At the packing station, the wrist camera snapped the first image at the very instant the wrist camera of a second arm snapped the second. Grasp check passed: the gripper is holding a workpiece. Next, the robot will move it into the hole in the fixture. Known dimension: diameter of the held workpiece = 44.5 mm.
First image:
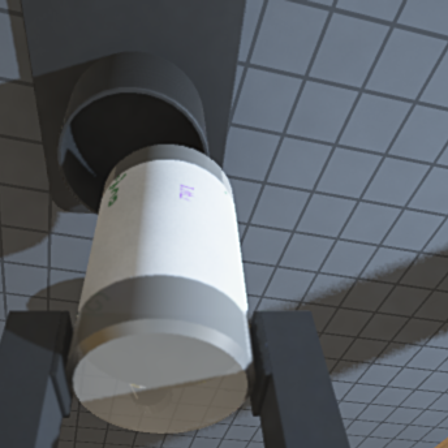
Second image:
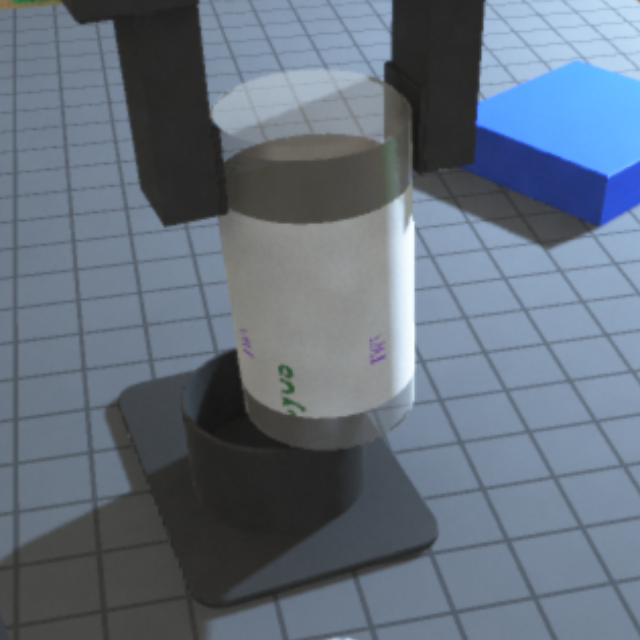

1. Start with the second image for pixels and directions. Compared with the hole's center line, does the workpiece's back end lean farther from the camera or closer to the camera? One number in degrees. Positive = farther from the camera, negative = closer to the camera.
0.3

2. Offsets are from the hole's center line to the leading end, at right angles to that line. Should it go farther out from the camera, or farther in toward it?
Farther out from the camera, 8.3 mm.

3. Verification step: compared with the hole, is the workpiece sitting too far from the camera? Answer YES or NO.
NO

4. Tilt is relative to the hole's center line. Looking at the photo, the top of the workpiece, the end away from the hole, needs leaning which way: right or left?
right

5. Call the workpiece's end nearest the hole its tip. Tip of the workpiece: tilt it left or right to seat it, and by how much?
Left by 2.0°
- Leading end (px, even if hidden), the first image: (168, 201)
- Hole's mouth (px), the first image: (133, 164)
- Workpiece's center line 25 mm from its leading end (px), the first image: (166, 247)
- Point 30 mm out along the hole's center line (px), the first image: (129, 219)
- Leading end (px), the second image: (330, 401)
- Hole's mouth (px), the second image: (273, 392)
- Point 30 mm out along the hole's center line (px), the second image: (265, 295)
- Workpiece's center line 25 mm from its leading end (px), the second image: (324, 319)
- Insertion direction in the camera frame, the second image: [0.00, 0.71, 0.70]
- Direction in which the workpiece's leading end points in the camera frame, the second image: [0.04, 0.71, 0.70]
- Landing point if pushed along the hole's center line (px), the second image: (330, 408)
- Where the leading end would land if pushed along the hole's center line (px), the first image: (168, 197)

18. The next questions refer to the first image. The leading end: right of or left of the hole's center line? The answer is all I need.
Right
